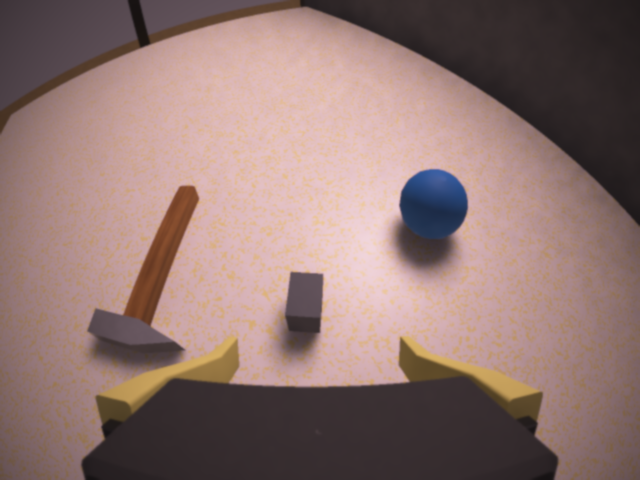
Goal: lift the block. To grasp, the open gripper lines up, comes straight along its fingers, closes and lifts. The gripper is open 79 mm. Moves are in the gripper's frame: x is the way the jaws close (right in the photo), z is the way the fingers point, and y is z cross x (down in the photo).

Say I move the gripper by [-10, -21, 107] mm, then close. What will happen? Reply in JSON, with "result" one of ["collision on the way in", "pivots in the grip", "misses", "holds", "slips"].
{"result": "holds"}

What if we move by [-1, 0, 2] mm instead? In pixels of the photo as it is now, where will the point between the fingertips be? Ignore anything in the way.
[316, 352]

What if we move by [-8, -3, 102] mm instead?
[308, 307]
